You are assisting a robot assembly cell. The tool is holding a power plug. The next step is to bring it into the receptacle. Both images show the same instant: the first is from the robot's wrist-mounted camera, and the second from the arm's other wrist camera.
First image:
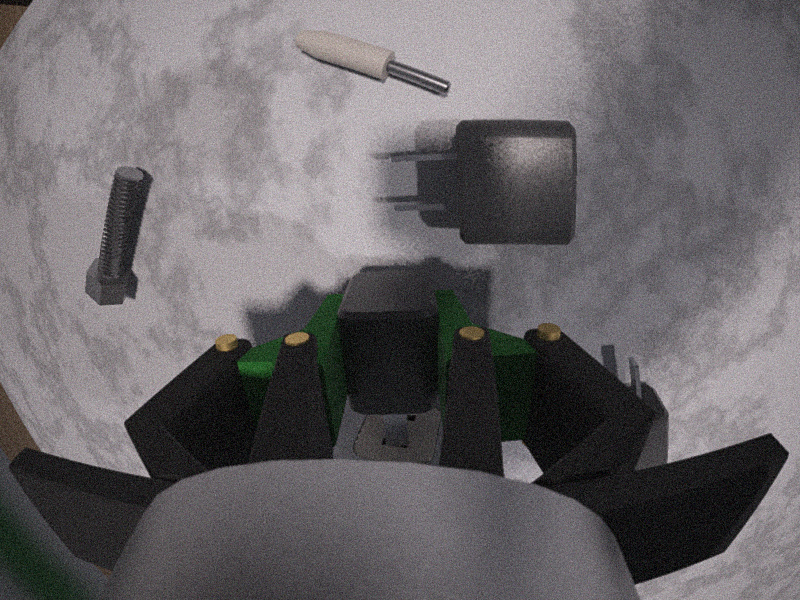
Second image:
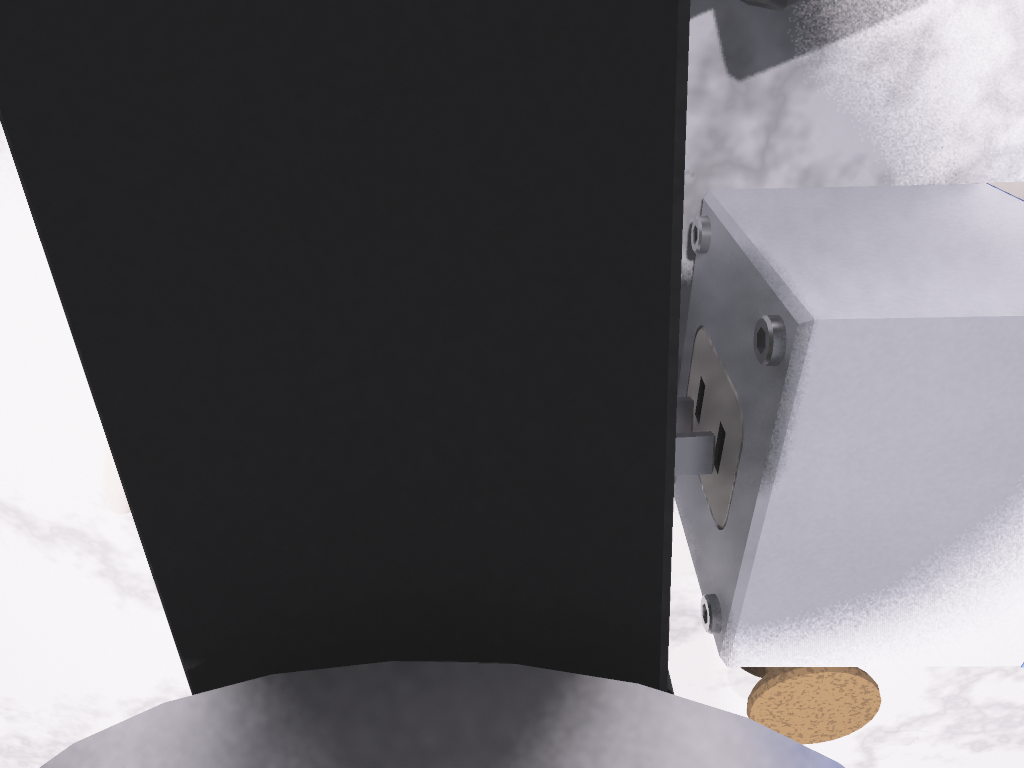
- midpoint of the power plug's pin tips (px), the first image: (397,430)
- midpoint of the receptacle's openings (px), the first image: (399,429)
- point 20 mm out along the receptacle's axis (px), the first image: (399,374)
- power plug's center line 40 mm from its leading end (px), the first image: (389,307)
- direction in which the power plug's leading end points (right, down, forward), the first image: [0.05, 0.92, 0.38]
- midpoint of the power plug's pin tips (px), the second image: (702,433)
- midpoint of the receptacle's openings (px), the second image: (709,423)
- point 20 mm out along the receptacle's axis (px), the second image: (582,424)
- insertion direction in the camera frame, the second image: [1.00, -0.01, -0.03]
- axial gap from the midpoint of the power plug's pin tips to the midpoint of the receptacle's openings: 2 mm
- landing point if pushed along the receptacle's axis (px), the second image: (712,432)
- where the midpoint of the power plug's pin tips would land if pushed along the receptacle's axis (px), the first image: (397,434)
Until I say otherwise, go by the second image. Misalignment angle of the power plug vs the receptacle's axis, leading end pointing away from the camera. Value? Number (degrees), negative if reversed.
-1
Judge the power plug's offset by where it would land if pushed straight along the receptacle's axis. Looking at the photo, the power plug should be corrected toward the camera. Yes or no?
No
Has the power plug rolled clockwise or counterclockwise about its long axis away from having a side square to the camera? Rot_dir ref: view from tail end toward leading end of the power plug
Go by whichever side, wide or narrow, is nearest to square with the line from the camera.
clockwise
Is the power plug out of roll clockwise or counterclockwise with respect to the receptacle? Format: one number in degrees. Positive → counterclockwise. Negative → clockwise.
11
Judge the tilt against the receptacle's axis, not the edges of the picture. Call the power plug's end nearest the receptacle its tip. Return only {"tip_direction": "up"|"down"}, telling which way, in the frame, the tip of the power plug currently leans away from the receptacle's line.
{"tip_direction": "up"}
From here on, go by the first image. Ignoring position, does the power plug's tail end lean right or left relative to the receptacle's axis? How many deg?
left, 2 deg
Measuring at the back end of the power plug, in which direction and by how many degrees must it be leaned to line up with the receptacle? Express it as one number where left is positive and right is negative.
-2°
